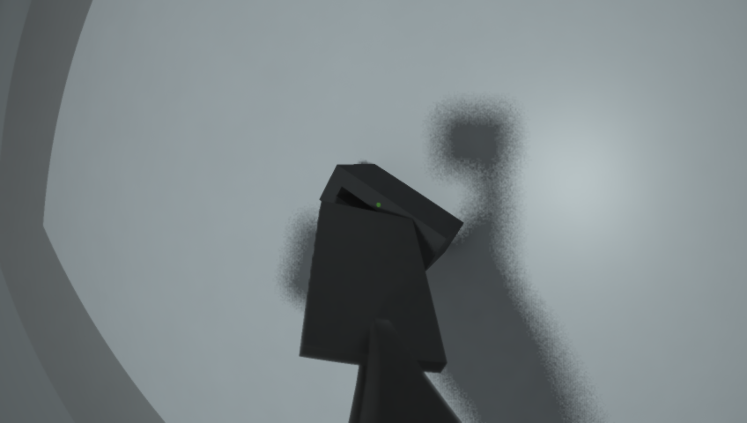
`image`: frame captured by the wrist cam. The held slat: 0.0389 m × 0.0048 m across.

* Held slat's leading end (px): (366,214)
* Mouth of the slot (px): (373,214)
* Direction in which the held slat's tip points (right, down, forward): [-0.05, -0.50, 0.86]
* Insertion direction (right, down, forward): [0.40, -0.12, 0.91]
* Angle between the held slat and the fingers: 0 degrees
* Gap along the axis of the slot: 10.5 mm
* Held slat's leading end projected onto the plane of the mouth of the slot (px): (376,211)
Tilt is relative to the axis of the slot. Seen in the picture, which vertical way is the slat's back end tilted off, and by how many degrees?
Down, 30°
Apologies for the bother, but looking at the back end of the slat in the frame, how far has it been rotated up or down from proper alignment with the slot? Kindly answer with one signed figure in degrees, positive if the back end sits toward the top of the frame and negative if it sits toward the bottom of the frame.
-30°
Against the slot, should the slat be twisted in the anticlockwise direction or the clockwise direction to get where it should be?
clockwise
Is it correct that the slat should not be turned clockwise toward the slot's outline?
No
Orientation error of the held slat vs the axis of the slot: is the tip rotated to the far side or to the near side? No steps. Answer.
Far side
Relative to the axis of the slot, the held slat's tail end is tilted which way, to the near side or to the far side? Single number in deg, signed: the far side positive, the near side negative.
-17
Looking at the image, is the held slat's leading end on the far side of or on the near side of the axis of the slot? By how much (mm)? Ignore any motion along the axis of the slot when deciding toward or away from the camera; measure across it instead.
1.9 mm to the near side
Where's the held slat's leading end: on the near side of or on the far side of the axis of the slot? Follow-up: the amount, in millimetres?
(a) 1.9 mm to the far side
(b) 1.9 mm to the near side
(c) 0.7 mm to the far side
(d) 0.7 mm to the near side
b
